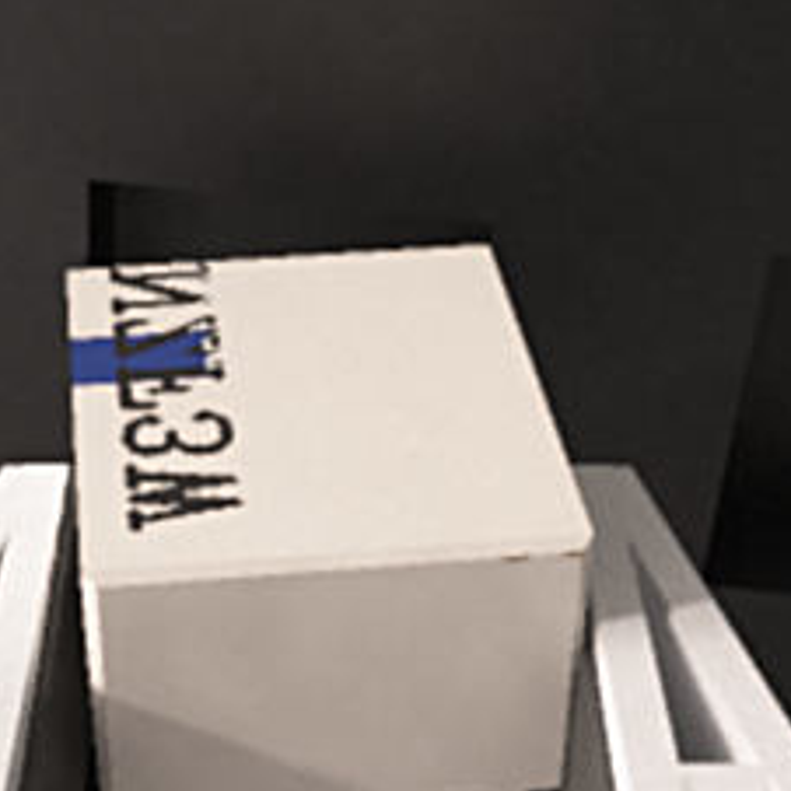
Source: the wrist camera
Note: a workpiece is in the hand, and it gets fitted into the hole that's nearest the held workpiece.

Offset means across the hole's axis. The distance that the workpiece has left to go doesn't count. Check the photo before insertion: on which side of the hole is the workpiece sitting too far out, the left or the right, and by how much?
The right, 1.0 mm

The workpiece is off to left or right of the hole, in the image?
Right

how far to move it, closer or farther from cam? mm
farther, 3.6 mm

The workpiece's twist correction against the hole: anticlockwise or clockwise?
The twist correction is clockwise.

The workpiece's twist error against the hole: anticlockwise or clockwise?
The twist error is anticlockwise.

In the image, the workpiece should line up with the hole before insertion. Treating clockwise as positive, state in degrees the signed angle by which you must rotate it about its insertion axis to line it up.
+4°

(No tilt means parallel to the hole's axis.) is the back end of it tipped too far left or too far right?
right

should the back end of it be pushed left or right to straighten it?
left
